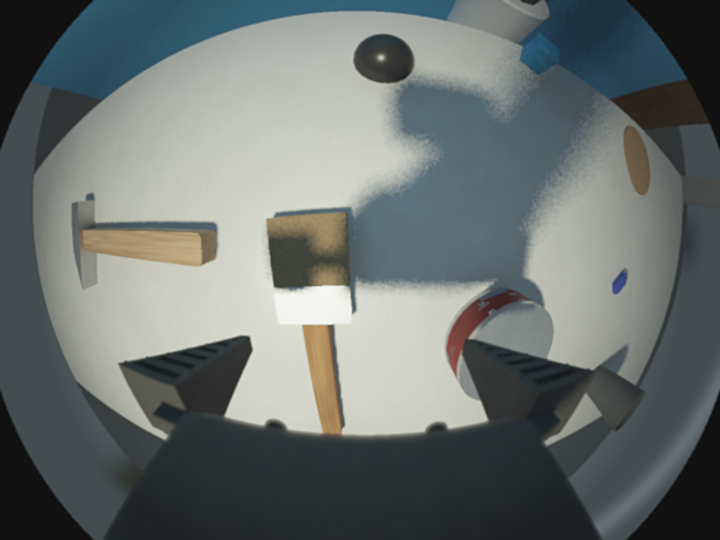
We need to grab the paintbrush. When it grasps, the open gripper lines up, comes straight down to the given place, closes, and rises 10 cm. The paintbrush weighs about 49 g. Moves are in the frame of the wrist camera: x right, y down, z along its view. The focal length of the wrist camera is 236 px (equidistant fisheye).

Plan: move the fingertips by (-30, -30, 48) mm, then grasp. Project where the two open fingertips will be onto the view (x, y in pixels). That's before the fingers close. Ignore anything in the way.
(241, 276) and (389, 279)

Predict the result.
It's held firmly, and lifts cleanly.
